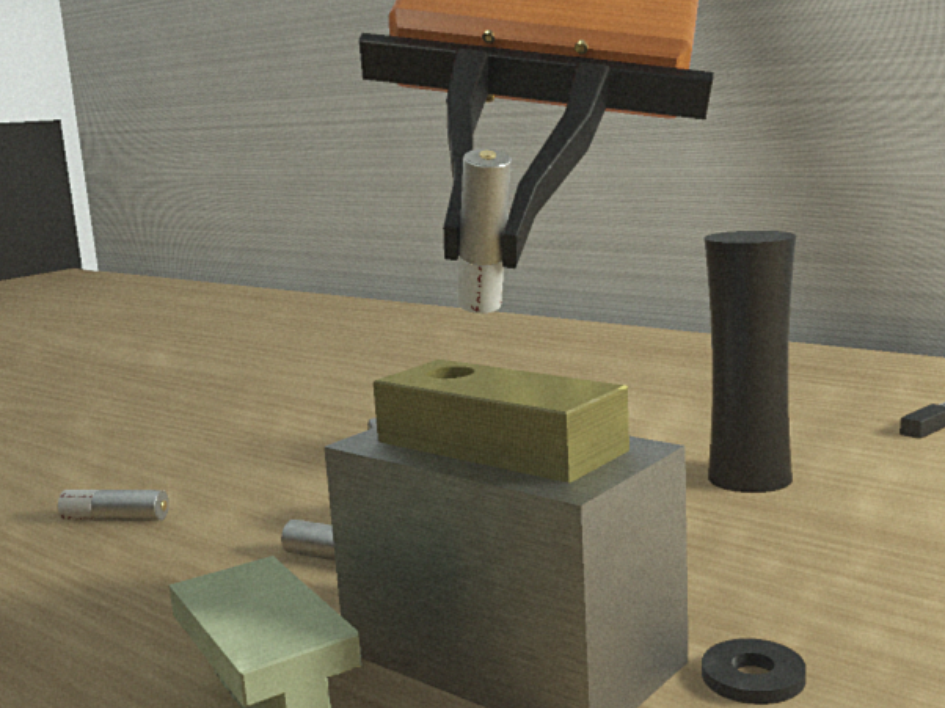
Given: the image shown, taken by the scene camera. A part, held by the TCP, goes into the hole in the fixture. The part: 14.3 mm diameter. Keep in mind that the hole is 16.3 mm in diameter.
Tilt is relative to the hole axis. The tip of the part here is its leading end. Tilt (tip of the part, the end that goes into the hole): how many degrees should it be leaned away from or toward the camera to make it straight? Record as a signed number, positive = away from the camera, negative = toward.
-19°
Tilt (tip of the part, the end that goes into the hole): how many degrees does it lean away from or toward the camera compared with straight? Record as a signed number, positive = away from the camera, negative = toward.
19°
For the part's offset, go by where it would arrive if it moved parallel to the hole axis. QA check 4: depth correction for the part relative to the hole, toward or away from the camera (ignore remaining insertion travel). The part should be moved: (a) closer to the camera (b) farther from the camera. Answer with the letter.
b
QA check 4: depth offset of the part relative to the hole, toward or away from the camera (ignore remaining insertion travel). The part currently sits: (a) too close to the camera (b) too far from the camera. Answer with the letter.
a
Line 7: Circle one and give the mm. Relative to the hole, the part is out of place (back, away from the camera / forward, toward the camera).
Forward, toward the camera, 9.2 mm
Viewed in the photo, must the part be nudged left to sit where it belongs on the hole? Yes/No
Yes
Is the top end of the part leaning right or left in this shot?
Right.
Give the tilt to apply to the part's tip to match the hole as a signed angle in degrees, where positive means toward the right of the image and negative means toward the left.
+6°
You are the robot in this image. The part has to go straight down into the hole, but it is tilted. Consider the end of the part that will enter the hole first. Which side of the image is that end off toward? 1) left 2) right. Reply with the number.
1
